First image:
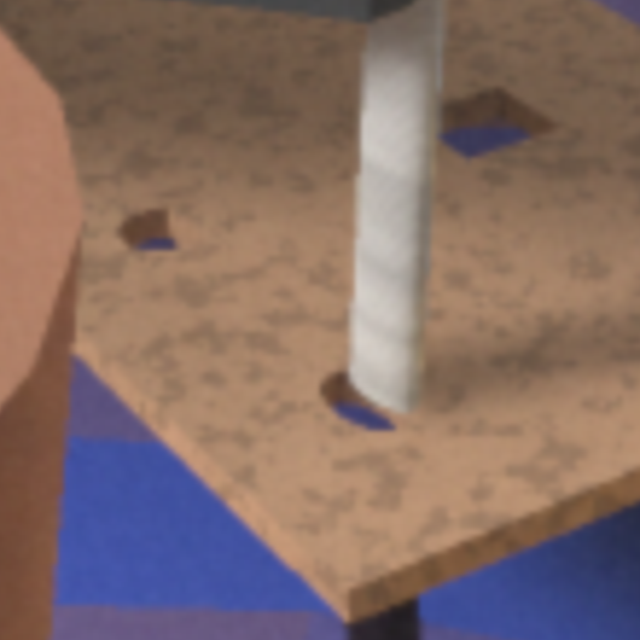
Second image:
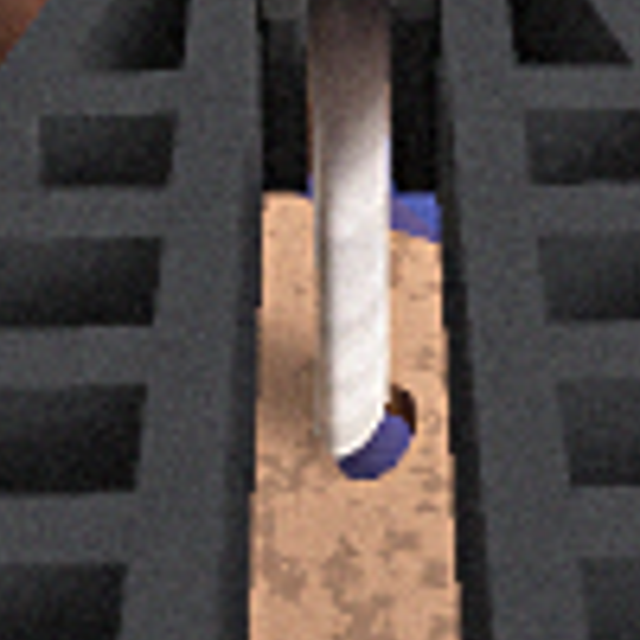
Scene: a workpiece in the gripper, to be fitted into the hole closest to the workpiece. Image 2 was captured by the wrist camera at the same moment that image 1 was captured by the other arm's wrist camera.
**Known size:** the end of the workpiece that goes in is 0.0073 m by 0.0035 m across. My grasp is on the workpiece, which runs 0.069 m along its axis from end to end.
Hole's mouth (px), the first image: x=362, y=401
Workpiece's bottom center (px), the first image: x=385, y=387
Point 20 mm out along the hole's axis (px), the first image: x=345, y=139
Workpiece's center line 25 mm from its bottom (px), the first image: x=404, y=44
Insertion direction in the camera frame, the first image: [0.03, 0.83, 0.55]
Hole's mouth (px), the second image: x=376, y=432
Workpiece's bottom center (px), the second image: x=352, y=414
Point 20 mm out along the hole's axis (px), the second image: x=413, y=190
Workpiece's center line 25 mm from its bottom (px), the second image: x=349, y=92
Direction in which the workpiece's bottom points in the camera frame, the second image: [0.00, 0.86, 0.51]
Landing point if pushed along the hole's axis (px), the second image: x=351, y=420
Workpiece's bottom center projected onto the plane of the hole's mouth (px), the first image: x=385, y=394

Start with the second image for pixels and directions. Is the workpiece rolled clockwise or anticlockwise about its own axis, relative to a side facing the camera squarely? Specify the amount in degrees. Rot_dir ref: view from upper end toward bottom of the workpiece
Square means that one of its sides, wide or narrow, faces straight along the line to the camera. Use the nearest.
Clockwise, 22°

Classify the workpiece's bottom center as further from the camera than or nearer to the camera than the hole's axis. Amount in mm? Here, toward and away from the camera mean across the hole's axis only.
Further, 0.6 mm

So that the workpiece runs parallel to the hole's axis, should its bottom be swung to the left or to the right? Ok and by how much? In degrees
Left, 6°

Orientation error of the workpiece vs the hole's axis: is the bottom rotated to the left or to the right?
Right

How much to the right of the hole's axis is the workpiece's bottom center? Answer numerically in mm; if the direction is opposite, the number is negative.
-1.6

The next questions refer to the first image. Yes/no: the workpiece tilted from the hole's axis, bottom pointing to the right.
No

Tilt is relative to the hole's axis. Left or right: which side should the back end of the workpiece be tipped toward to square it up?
Left
